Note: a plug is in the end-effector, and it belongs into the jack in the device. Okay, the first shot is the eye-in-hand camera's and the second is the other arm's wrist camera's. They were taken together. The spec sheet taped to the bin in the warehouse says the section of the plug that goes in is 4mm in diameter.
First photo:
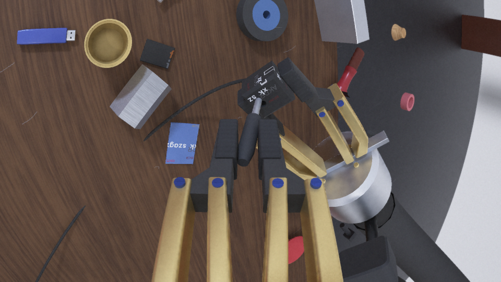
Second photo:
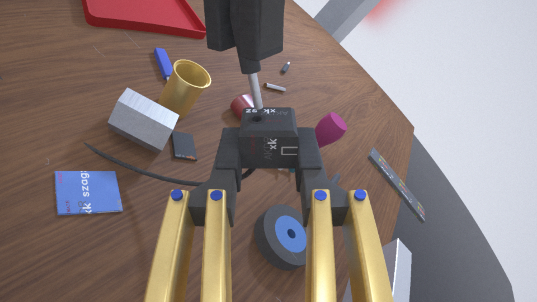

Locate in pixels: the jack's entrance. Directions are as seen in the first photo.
(262, 103)

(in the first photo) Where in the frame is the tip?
(258, 99)

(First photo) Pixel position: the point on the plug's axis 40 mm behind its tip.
(246, 147)

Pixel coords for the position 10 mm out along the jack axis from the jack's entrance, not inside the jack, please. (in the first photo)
(263, 113)

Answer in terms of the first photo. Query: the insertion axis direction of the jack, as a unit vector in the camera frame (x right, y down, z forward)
[0.00, -0.68, 0.74]

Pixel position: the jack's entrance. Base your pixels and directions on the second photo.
(256, 119)

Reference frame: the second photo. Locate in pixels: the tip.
(258, 108)

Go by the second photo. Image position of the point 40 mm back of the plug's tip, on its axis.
(241, 20)

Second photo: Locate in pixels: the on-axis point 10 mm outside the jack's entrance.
(256, 98)

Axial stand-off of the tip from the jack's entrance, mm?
2.3 mm

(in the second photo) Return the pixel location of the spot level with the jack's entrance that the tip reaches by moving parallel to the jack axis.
(258, 113)

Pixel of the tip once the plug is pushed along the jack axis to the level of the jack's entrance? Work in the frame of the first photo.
(258, 97)

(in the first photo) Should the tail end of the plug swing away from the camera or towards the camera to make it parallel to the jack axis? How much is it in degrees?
Towards, 1°

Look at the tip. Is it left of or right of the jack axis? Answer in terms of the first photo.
Left

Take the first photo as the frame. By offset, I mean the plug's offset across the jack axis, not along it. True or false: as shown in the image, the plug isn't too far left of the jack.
False

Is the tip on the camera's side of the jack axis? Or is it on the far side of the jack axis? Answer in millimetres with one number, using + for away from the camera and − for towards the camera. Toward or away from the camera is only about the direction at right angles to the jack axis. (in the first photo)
-4.5

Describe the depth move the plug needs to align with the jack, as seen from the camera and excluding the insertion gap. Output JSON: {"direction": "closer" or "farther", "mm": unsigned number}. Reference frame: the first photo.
{"direction": "farther", "mm": 4.5}

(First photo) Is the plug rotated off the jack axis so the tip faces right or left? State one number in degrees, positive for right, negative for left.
10

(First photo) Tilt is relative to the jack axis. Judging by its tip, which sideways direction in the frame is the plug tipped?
Right
